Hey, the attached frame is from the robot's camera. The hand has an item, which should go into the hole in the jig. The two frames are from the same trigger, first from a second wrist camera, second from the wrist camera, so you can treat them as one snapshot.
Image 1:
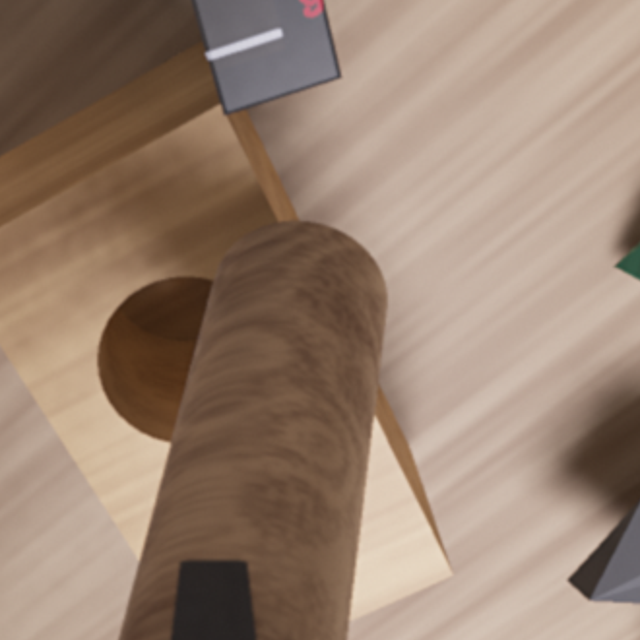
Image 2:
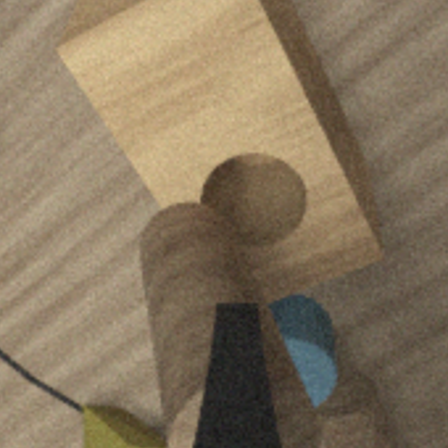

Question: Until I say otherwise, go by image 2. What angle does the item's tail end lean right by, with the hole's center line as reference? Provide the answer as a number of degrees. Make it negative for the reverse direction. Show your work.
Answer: Tip at (188, 248)
30 mm back along its center line: (200, 290)
If it were straight, that would be at (179, 317)
The difference has a component of 19.5 px right
At about 4.08 px/mm, that's 19.5 / 4.08 = 4.8 mm
Its tail end leans asin(4.8 / 30) = 9° that way, so its tip points left
Answer: +9
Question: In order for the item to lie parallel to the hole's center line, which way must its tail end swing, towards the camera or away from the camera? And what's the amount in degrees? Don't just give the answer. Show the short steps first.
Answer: If it were straight, the item would be seen about 35° from end-on
It's seen about 21° from end-on
Its tail end leans 35 - 21 = 14° towards the camera, so its tip points away from the camera
Answer: Away, 14°
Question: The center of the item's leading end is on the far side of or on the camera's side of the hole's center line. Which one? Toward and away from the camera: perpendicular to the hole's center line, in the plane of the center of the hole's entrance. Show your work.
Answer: Image 2: tip at (188, 248), hole at (254, 201)
Image 1: tip at (300, 294), hole at (185, 363)
Let g be the gap along the axis, d the offset away from image 2's camera, and s the offset to the right in image 2
s ≈ -16.7 mm
In image 2 it looks 12.9 mm out along the axis: 0.52 g + 0.85 d + 0.06 s = 12.9
In image 1 it looks -9.8 mm out along the axis: 0.38 g - 0.92 d - 0.1 s = -9.8
Solving: g = 3.8 mm, d = 14.0 mm
Answer: Far side
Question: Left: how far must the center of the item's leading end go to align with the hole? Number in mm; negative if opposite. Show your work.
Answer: Tip at (188, 248), hole at (254, 201)
Gap along the axis ≈ 3.8 mm
Pushed straight in, it lands at (189, 240)
Its miss has a component of 61.5 px left
Scale that way ≈ 3.68 px/mm
Offset = 61.5 / 3.68 = 16.7 mm
Answer: -16.7
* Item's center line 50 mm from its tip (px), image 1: (258, 513)
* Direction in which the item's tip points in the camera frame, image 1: [0.15, -0.75, 0.65]
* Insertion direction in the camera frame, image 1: [-0.03, -0.57, 0.82]
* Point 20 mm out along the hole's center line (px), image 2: (252, 244)
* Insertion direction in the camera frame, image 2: [0.03, -0.68, 0.74]
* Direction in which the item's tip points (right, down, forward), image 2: [-0.15, -0.47, 0.87]
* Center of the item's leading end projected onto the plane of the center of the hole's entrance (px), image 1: (298, 285)
